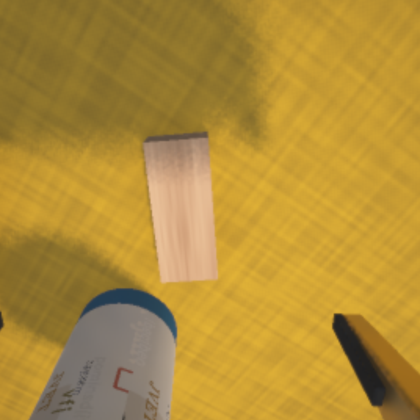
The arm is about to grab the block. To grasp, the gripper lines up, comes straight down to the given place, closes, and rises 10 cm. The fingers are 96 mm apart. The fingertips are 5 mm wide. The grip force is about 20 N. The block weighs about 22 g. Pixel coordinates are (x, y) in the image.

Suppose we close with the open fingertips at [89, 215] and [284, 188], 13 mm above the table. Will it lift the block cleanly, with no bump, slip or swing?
Yes.
